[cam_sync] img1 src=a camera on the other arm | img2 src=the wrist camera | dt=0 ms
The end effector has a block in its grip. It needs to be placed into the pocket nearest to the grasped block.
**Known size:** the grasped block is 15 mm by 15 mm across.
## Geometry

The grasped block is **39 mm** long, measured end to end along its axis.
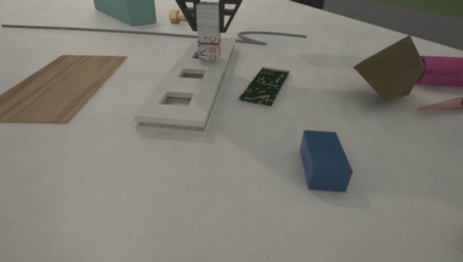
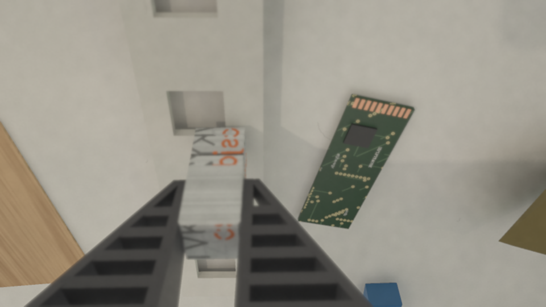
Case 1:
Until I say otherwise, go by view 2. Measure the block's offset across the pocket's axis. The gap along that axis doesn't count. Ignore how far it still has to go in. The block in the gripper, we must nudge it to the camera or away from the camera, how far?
To the camera, 9.1 mm.
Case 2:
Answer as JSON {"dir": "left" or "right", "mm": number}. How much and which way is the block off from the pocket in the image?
{"dir": "right", "mm": 9.0}
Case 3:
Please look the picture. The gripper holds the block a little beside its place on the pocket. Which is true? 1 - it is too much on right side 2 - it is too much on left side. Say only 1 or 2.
1
